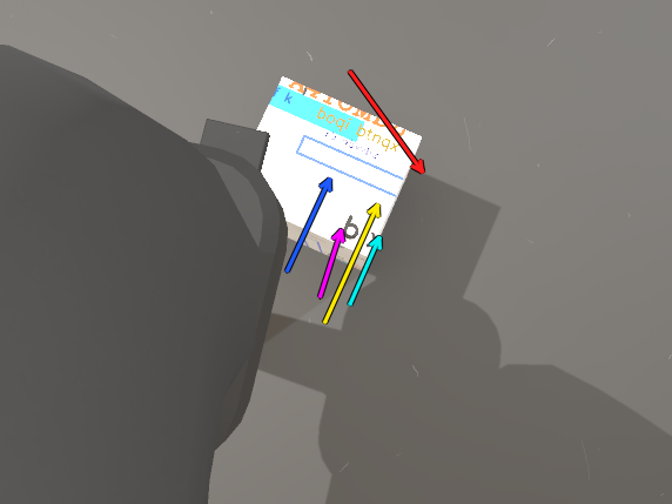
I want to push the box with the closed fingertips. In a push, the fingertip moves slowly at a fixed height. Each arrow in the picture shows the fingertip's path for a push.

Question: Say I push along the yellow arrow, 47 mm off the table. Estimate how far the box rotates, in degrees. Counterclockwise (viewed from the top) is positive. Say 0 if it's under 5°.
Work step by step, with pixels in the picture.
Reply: The push goes from (325, 322) to (377, 205).
In the picture, it goes mostly up.
The center of mass is at (327, 184).
The push's line passes right of the center of mass.
Pushing up, right of the center of mass, turns it counterclockwise.
Answer: 36
